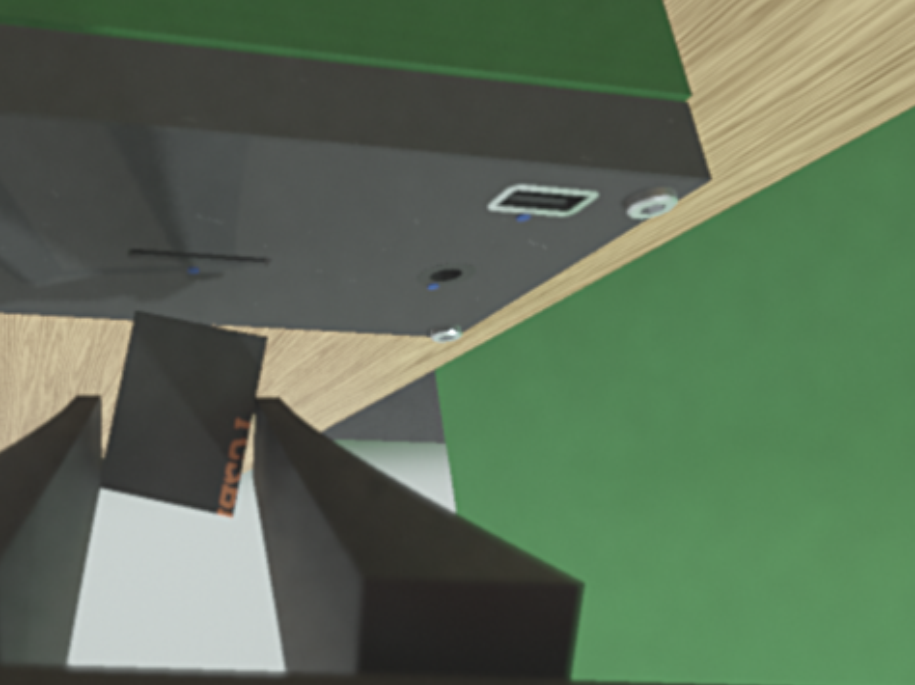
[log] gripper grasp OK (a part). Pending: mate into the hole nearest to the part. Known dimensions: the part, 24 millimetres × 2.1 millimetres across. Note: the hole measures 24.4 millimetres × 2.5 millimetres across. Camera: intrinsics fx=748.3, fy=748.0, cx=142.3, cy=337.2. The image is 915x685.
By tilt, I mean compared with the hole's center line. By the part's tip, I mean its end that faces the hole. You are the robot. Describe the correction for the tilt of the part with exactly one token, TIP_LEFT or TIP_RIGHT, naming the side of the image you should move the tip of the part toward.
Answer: TIP_LEFT
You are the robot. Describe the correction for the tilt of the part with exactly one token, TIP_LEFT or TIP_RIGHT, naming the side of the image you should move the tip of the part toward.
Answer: TIP_LEFT
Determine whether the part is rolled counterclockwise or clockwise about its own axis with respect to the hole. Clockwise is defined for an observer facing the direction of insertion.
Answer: counterclockwise
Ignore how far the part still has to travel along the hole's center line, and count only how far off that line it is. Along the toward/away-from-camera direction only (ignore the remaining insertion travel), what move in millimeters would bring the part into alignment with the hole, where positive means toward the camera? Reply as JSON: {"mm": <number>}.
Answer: {"mm": 5.9}
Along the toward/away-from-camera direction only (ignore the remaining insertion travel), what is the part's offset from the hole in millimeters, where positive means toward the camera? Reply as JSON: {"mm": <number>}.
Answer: {"mm": -5.9}
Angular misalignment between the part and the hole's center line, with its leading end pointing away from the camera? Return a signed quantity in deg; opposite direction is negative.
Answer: -13
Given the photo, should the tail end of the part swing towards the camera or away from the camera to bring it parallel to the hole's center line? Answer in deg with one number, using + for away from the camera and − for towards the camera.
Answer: -13
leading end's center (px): (201, 323)
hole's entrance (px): (199, 258)
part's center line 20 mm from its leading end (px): (178, 434)
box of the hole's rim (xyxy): [129, 250, 268, 265]
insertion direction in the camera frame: [-0.01, -0.94, 0.34]
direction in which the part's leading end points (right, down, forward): [0.21, -0.97, 0.10]
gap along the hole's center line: 10.1 mm
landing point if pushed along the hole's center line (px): (199, 272)
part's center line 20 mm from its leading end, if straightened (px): (205, 434)
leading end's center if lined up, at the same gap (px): (201, 311)
